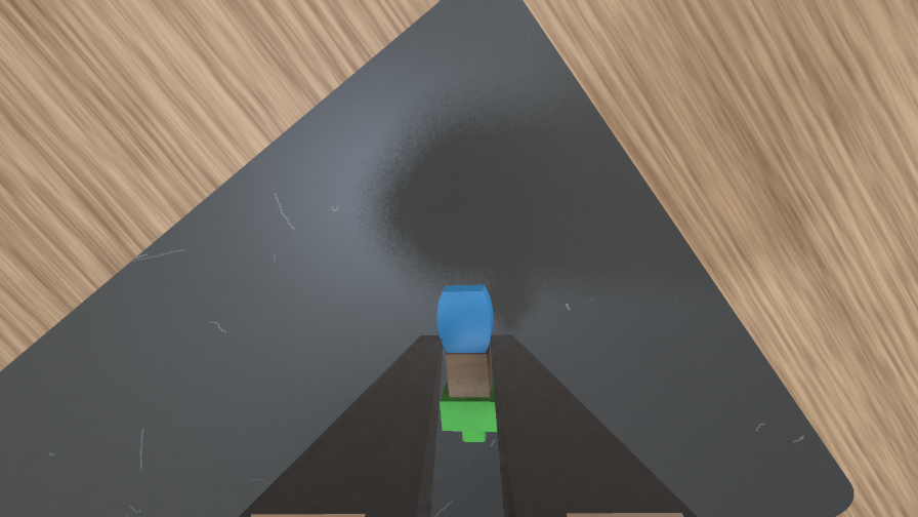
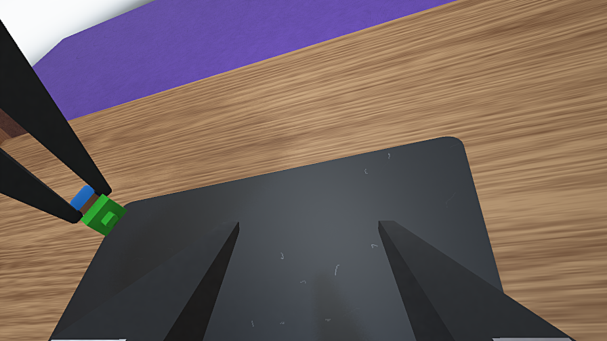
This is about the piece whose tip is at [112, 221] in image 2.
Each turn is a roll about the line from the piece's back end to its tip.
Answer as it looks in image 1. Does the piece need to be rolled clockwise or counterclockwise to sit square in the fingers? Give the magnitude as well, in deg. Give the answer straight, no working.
8° counterclockwise

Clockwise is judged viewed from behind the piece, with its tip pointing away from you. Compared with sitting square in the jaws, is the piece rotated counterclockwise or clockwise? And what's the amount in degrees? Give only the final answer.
8° clockwise
